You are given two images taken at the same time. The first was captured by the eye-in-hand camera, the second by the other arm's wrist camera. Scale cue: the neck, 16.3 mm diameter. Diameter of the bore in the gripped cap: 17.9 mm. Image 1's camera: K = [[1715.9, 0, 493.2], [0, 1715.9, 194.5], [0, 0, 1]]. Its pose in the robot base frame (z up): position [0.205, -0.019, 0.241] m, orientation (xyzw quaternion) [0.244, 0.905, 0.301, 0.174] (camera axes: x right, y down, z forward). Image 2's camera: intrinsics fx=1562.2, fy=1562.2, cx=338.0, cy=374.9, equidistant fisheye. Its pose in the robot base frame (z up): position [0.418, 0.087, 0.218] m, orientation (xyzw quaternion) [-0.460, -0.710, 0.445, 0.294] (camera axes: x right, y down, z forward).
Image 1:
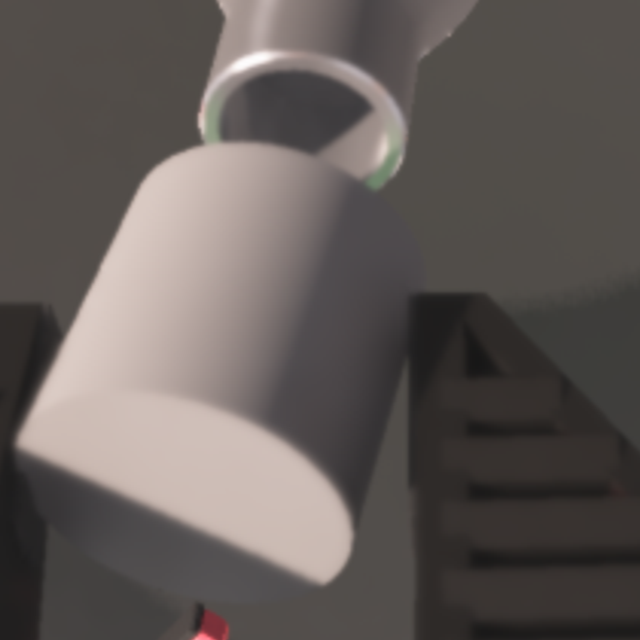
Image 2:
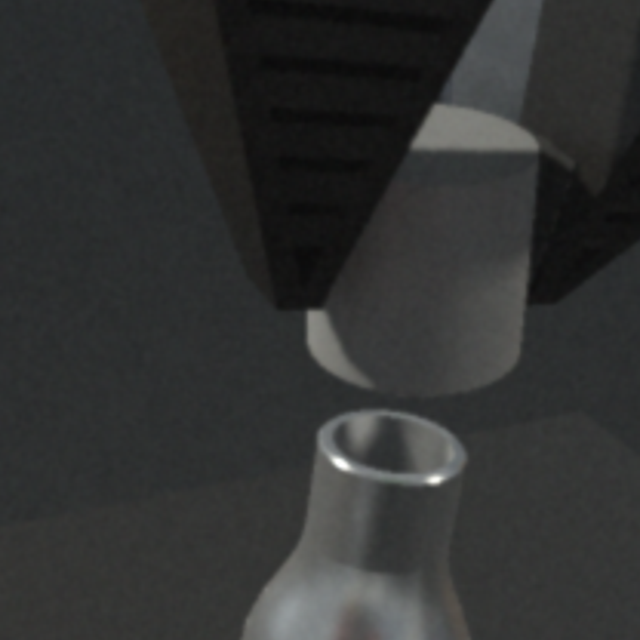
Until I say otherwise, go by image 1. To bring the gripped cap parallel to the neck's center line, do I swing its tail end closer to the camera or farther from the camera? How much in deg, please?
3 deg closer
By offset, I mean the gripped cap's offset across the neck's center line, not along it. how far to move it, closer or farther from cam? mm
closer, 0.6 mm
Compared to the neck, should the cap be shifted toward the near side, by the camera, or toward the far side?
Toward the near side, 0.6 mm.
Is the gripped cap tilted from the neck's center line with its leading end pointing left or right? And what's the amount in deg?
7 deg right
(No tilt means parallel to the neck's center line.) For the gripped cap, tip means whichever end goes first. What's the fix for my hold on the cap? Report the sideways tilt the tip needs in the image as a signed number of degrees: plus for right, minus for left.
-7°
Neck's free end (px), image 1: (302,135)
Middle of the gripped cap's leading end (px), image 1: (279,252)
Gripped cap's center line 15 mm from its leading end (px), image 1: (218,411)
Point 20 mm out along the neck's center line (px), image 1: (262,323)
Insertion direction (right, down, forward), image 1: [0.06, -0.69, 0.72]
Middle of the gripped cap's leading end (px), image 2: (413,343)
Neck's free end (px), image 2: (392,444)
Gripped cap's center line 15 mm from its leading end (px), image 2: (422,213)
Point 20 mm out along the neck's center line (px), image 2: (421,274)
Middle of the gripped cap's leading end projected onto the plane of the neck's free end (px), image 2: (396,446)
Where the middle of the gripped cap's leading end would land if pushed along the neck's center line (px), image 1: (303,141)
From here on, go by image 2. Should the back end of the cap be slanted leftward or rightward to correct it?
It should be slanted rightward.
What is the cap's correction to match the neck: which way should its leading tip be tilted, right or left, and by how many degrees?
Left, 5 degrees
